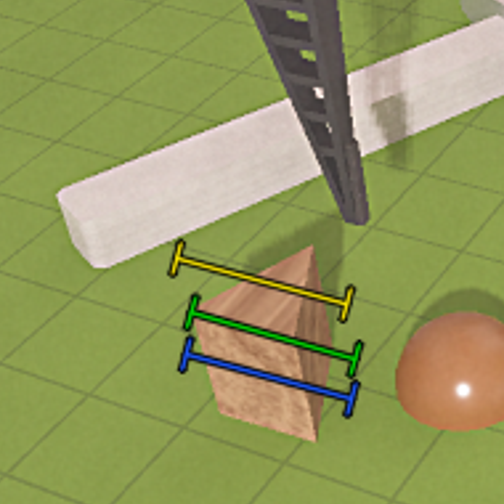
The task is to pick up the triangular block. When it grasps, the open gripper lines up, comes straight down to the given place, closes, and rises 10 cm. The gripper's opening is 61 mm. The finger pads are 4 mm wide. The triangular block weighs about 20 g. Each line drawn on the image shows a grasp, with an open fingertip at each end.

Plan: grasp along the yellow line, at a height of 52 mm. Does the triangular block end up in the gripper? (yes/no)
no
